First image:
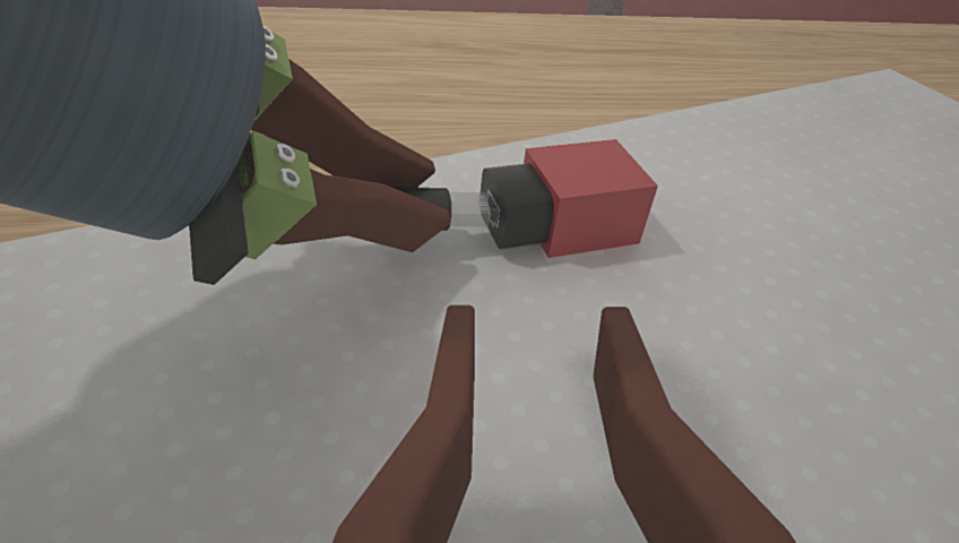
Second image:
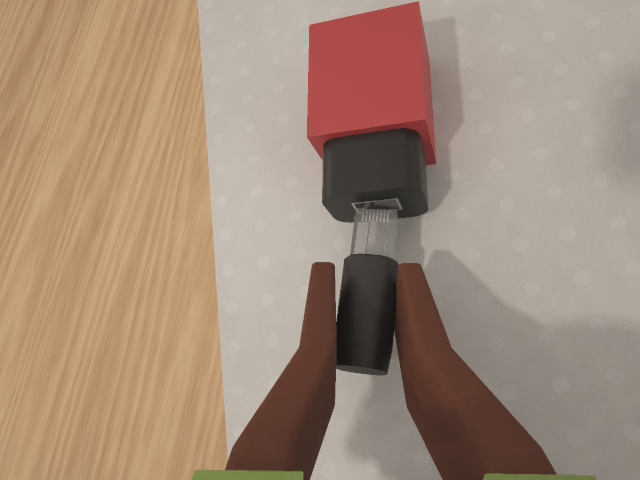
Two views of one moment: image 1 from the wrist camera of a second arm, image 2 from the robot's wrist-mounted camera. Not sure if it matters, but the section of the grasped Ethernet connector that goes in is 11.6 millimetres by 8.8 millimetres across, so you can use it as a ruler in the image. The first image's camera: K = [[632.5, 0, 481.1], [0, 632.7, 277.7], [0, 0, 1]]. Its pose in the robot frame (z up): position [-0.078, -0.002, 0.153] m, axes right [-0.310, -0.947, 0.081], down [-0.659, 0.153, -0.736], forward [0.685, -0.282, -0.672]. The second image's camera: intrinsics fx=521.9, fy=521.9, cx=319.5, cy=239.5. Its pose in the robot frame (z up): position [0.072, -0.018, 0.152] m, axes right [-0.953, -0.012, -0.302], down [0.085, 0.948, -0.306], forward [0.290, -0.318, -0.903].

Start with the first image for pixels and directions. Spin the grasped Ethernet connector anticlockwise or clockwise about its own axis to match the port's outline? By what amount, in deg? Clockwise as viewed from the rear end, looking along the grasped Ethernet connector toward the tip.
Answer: Anticlockwise, 7°
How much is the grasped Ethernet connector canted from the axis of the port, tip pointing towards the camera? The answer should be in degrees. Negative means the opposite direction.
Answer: 2
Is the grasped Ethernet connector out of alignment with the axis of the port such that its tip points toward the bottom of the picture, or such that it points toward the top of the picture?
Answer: Down
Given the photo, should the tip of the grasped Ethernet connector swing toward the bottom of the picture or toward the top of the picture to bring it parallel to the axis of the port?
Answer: Up
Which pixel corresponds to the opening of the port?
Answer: (492, 208)
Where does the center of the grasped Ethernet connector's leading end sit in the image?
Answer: (487, 209)
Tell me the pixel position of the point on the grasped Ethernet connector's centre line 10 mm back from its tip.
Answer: (461, 209)
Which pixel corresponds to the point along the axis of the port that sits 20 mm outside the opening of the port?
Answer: (440, 215)
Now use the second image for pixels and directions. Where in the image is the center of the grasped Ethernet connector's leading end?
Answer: (377, 213)
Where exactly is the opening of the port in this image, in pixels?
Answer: (377, 206)
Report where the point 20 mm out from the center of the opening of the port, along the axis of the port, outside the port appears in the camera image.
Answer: (378, 273)
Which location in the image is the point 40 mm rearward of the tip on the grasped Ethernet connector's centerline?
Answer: (362, 352)
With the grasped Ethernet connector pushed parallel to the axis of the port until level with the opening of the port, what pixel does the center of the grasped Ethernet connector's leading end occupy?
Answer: (376, 206)
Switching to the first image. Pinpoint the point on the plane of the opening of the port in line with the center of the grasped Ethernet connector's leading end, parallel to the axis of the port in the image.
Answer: (492, 208)
